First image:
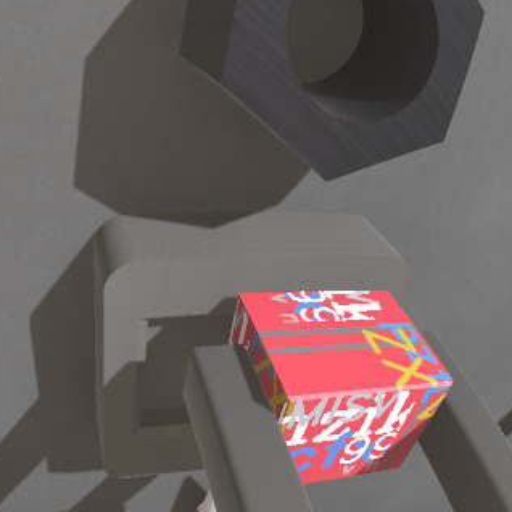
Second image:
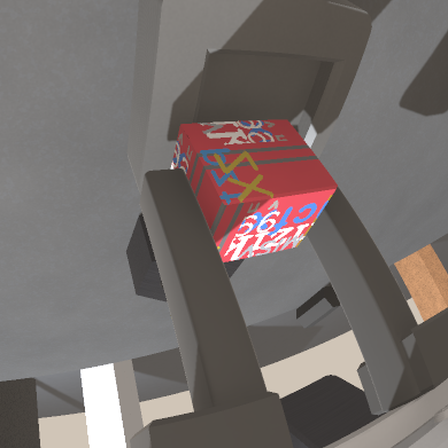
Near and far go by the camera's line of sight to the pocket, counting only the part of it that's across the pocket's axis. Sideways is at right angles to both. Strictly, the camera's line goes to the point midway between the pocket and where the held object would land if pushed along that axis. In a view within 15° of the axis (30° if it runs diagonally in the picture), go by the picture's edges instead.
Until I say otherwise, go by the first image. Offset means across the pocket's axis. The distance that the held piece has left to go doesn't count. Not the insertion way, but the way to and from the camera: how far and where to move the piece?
4 mm farther from the camera
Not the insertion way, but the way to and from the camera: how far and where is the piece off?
4 mm too close to the camera
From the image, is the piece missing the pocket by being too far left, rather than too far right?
No
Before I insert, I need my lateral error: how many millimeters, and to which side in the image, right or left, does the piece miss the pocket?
15 mm, right
